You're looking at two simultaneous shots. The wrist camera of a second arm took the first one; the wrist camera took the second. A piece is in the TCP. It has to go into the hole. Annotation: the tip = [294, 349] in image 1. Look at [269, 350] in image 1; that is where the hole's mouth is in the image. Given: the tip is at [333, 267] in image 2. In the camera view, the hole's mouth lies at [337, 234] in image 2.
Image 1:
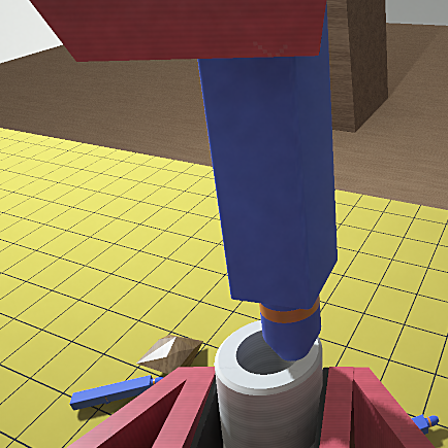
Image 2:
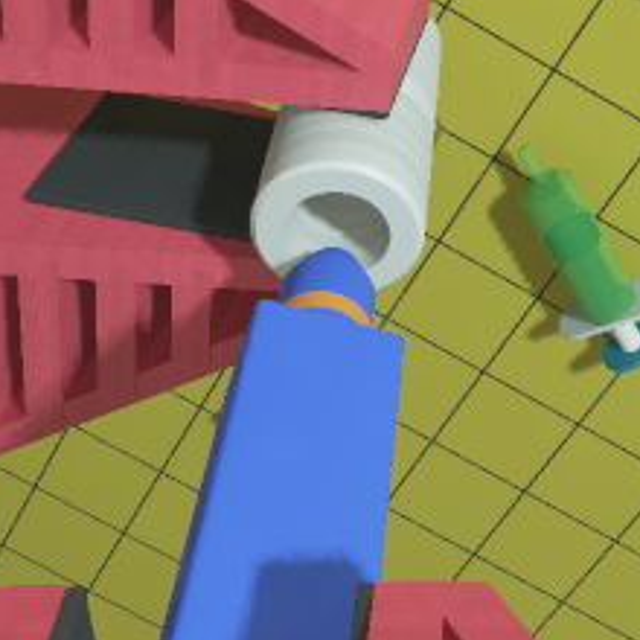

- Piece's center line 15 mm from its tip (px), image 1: [282, 219]
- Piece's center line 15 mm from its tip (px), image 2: [298, 450]
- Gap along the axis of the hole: 0.2 mm
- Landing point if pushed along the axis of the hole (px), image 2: [333, 265]
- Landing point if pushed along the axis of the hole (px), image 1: [294, 351]

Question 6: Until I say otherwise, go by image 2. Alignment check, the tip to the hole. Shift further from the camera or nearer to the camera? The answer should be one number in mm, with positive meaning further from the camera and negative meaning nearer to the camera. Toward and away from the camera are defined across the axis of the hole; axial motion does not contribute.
-2.6

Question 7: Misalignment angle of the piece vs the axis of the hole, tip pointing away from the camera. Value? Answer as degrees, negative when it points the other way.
2

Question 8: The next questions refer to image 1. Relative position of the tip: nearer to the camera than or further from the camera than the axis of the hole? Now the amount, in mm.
0.6 mm nearer

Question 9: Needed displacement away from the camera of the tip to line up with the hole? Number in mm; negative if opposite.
0.6
